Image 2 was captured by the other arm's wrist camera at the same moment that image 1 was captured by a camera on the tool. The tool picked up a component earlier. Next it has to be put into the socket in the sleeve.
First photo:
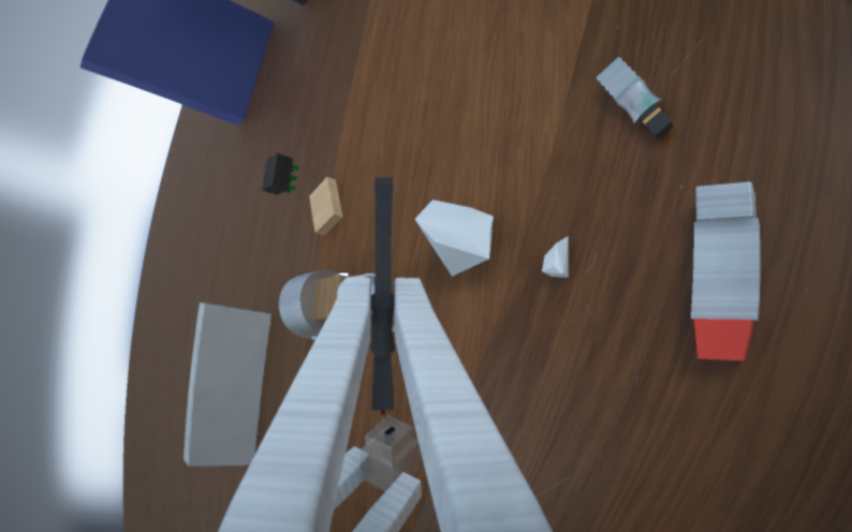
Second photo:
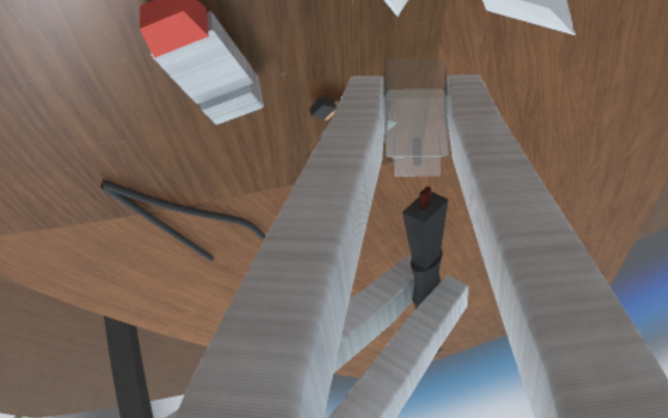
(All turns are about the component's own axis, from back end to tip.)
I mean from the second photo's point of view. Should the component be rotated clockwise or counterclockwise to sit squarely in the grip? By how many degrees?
0°
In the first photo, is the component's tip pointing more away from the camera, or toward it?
Away
